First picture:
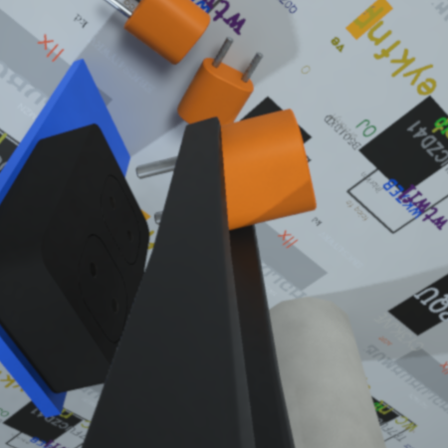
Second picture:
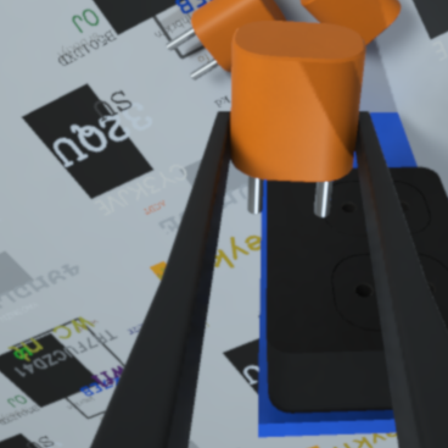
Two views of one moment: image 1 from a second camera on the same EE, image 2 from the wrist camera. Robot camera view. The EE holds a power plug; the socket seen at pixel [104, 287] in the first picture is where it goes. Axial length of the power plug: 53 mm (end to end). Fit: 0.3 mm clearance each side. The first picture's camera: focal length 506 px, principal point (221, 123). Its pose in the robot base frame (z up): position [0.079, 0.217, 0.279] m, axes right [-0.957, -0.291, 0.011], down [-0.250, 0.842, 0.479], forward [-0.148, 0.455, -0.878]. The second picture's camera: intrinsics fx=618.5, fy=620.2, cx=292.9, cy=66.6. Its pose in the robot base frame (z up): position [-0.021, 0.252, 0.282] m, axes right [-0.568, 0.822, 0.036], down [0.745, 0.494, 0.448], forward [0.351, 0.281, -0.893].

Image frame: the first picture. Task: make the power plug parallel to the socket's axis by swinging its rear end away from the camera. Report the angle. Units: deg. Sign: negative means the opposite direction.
-4
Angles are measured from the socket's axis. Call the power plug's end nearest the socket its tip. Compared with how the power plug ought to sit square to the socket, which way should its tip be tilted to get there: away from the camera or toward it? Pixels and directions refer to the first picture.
Away from the camera
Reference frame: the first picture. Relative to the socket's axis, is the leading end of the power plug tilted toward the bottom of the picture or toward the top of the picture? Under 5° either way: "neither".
neither
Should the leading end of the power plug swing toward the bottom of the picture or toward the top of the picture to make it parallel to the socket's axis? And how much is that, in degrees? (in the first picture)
Down, 1°
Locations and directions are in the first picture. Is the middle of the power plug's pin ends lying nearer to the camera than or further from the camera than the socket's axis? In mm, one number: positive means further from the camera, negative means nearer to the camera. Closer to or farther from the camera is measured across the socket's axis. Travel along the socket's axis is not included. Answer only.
-18.5
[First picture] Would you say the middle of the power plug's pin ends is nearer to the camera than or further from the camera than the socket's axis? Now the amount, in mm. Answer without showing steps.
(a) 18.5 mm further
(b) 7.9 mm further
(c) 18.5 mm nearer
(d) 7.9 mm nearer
c
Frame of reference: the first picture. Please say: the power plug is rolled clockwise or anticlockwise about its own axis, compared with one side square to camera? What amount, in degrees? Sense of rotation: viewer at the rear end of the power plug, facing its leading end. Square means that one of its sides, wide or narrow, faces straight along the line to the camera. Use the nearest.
Anticlockwise, 32°
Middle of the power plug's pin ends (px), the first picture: (147, 196)
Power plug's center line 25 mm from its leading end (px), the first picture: (220, 178)
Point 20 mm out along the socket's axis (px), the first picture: (156, 274)
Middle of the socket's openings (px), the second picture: (394, 289)
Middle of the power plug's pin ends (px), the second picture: (288, 211)
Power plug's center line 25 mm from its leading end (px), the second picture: (293, 135)
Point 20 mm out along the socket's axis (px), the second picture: (400, 238)
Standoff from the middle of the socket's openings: 29.1 mm
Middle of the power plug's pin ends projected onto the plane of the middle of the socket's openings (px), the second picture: (288, 287)
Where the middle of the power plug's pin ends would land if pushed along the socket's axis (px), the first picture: (66, 218)
